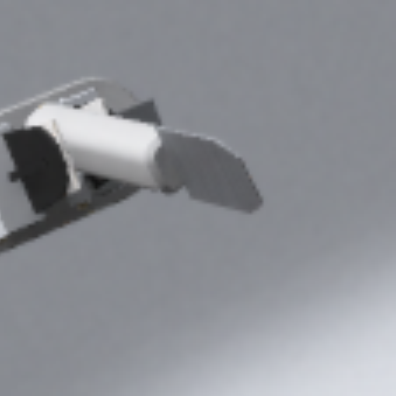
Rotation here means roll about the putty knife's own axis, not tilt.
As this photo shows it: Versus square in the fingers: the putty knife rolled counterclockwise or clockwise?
counterclockwise
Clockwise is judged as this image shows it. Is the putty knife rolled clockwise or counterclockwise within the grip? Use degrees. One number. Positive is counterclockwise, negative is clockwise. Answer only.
18
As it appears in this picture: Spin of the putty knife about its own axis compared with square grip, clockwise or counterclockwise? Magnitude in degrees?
18 deg counterclockwise
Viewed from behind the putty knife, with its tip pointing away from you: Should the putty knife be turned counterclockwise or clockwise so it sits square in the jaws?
counterclockwise
